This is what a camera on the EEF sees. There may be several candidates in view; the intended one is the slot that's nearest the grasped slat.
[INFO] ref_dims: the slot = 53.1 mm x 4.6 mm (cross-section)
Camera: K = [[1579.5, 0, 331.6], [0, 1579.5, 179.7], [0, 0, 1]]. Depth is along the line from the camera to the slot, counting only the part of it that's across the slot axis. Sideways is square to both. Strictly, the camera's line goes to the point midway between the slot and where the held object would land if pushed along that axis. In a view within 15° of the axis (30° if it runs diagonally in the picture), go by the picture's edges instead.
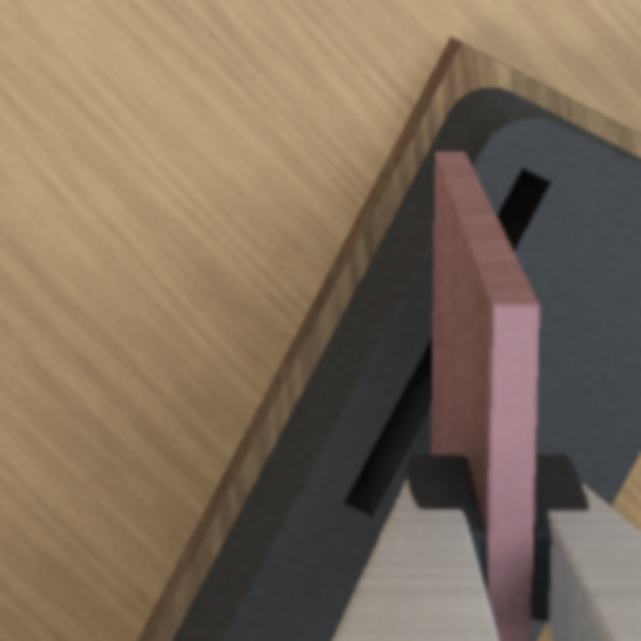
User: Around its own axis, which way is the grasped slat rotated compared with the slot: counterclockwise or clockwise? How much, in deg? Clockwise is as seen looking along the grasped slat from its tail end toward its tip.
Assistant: counterclockwise, 27°
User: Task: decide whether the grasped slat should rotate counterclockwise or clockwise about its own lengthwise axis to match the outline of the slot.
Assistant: clockwise
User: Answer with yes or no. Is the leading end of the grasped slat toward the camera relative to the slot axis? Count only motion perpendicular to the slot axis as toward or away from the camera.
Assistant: yes
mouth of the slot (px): (446, 345)
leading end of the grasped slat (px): (447, 341)
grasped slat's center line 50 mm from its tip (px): (478, 471)
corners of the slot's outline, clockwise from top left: (522, 167), (551, 182), (372, 517), (343, 503)
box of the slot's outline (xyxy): [343, 167, 551, 517]
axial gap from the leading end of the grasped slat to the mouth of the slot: 0.6 mm
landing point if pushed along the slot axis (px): (446, 339)
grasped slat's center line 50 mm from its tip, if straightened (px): (498, 464)
